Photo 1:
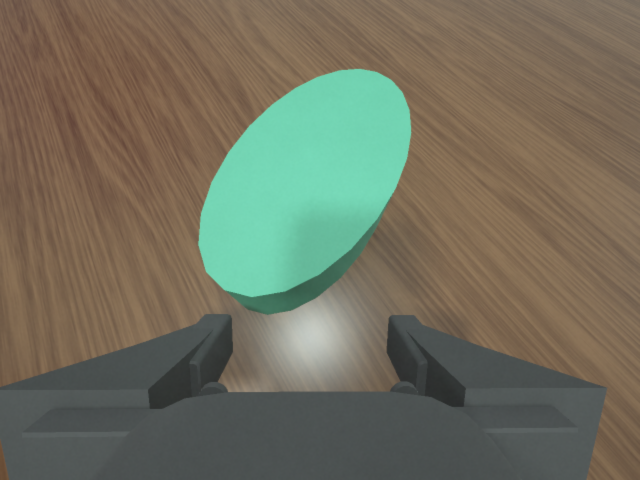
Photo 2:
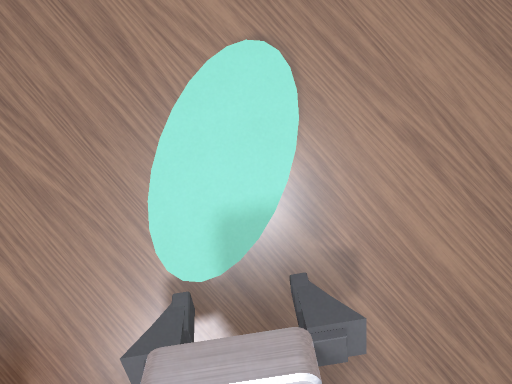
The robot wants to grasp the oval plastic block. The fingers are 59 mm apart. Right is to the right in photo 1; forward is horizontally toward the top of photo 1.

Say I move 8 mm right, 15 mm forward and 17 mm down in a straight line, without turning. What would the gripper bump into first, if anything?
The oval plastic block
